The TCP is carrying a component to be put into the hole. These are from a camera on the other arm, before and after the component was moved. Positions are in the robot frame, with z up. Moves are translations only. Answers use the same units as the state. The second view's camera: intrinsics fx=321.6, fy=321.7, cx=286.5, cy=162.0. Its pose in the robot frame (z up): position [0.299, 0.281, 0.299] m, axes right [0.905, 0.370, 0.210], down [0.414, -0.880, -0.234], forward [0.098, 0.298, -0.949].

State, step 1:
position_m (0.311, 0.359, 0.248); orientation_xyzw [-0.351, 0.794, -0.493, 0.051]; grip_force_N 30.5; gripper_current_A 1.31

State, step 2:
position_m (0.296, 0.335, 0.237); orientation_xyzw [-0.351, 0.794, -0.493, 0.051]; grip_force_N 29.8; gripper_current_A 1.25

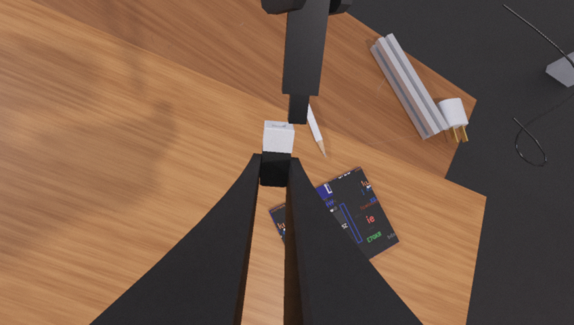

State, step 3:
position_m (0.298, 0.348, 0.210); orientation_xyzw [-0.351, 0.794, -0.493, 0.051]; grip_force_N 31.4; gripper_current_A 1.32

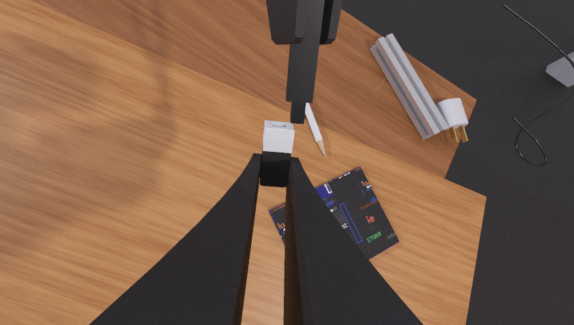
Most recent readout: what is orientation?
[-0.351, 0.794, -0.493, 0.051]

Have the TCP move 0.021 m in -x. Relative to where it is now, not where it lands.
(-0.021, 0.000, 0.000)

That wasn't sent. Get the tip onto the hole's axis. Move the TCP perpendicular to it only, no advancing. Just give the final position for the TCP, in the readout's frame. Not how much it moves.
(0.292, 0.347, 0.208)
